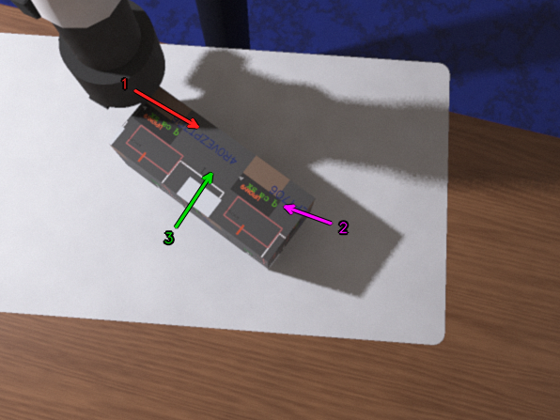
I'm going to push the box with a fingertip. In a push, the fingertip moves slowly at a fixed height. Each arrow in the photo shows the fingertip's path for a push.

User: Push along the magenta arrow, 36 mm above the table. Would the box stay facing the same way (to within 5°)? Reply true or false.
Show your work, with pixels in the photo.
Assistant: The push goes from [330, 223] to [285, 206].
In the photo, it goes mostly left.
The center of mass is at [214, 180].
The push's line passes through the center of mass.
Pushing left, through the center of mass, slides it with almost no turn.
Answer: true
